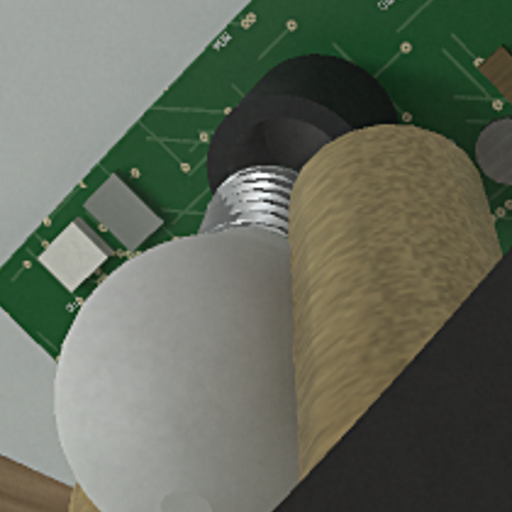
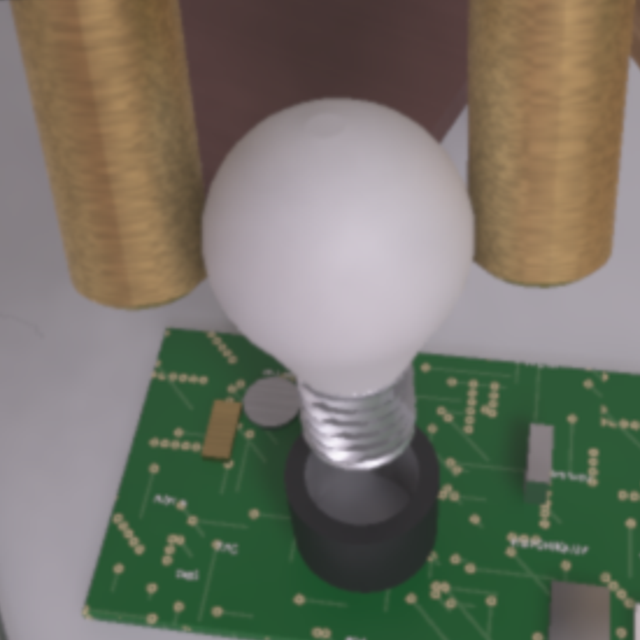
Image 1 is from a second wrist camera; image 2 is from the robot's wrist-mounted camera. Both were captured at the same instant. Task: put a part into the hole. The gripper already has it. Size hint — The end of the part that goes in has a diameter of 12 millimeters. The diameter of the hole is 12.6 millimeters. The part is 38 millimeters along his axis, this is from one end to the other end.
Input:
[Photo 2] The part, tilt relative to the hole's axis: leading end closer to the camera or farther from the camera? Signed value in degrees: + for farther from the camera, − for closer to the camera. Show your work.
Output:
If it were straight, the part would be seen about 31° from end-on
It's seen about 40° from end-on
Its rear end leans 40 - 31 = 9° farther from the camera, so its leading end points closer to the camera
Final answer: -9
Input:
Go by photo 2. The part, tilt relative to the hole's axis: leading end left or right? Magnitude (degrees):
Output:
right, 2°
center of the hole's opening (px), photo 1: (288,177)
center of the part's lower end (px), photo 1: (272,219)
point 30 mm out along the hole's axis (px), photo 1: (179,335)
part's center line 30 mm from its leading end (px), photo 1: (210,428)
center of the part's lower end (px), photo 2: (359,427)
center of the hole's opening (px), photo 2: (361,472)
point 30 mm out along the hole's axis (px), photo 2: (351,310)
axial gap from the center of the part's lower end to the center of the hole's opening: 8.1 mm
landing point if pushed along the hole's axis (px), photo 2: (362,465)
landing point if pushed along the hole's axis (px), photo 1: (296,183)
